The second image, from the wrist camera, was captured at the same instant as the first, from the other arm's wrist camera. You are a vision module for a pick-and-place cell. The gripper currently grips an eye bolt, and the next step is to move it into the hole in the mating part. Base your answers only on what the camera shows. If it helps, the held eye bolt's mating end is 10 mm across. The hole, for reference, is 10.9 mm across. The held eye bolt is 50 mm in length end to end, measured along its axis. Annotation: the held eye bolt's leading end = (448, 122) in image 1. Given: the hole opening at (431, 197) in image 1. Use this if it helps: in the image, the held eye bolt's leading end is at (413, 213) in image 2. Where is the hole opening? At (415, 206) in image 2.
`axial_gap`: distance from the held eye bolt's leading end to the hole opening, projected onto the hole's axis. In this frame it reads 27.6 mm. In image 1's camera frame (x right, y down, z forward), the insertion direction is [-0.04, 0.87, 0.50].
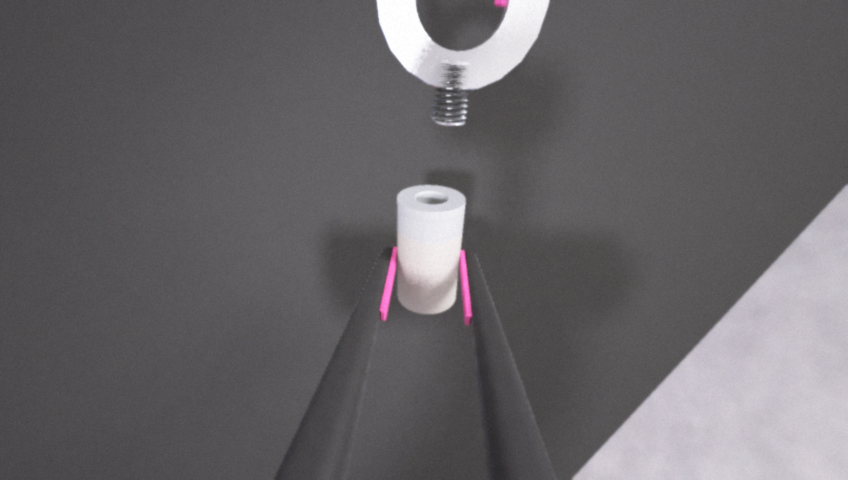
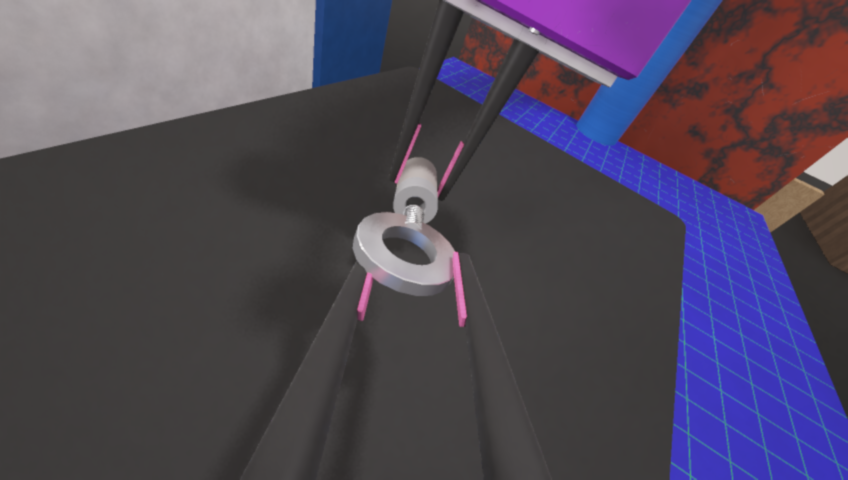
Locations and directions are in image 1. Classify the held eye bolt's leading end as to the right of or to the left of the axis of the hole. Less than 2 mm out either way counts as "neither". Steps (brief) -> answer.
Leading end at (448, 122), hole at (431, 197)
Gap along the axis ≈ 27.6 mm
Pushed straight in, it lands at (442, 209)
Its miss has a component of 11.5 px to the right
Scale that way ≈ 2.93 px/mm
Offset = 11.5 / 2.93 = 3.9 mm
Answer: Right
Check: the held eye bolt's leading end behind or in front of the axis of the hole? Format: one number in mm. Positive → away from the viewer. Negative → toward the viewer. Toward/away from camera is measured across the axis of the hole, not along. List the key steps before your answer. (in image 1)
Image 1: leading end at (448, 122), hole at (431, 197)
Image 2: leading end at (413, 213), hole at (415, 206)
Let g be the gap along the axis, d the offset away from image 1's camera, and s the offset to the right in image 1
s ≈ 3.9 mm
In image 1 it looks 21.6 mm out along the axis: 0.92 g + 0.39 d - 0.01 s = 21.6
In image 2 it looks 3.5 mm out along the axis: 0.47 g + 0.84 d - 0.29 s = 3.5
Solving: g = 27.8 mm, d = -10.0 mm
Answer: -10.0
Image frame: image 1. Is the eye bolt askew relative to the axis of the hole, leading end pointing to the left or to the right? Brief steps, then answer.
Leading end at (448, 122)
20 mm back along its center line: (456, 42)
If it were straight, that would be at (453, 42)
The difference has a component of 3.0 px to the right
At about 3.86 px/mm, that's 3.0 / 3.86 = 0.8 mm
Its back end leans asin(0.8 / 20) = 2° that way, so its leading end points to the left
Answer: Left
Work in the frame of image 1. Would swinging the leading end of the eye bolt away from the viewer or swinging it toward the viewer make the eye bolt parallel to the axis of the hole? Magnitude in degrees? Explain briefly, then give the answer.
If it were straight, the eye bolt would be seen about 79° from end-on
It's seen about 80° from end-on
Its back end leans 80 - 79 = 1° away from the viewer, so its leading end points toward the viewer
Answer: 1° away
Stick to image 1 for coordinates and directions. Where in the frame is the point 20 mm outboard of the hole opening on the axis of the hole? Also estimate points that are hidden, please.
(434, 140)
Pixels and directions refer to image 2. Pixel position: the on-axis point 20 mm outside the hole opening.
(413, 225)
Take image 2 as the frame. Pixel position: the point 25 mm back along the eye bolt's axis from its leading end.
(408, 244)
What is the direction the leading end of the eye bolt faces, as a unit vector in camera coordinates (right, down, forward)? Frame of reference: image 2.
[0.06, -0.55, 0.84]
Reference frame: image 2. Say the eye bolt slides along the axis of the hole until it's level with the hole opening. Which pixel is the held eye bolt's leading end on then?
(416, 188)
